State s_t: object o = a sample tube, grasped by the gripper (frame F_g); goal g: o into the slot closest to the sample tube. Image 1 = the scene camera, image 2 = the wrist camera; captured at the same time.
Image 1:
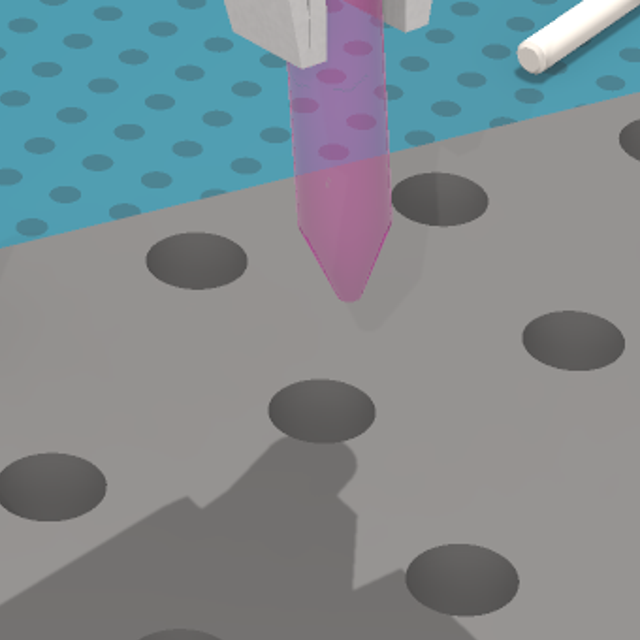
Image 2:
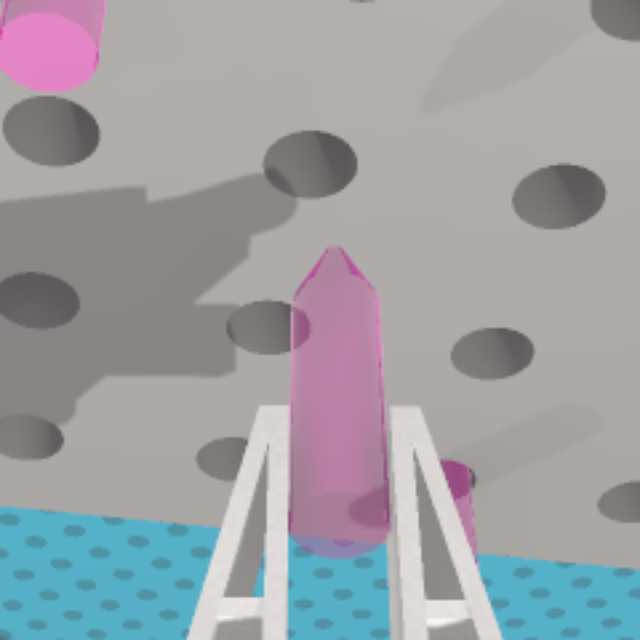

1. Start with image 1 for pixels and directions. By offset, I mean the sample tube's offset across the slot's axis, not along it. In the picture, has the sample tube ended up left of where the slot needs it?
No
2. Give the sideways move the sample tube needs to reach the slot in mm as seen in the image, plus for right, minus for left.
-3 mm
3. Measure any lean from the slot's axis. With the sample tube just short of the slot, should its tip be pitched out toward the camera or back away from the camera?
Back away from the camera
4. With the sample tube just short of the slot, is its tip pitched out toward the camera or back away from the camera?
Out toward the camera
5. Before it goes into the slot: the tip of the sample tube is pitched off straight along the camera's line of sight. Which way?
Toward the lens
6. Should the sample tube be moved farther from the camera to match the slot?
No
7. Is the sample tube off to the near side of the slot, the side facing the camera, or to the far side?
far
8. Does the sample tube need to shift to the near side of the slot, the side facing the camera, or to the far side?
near
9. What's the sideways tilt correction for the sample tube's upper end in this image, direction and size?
Right, 5°
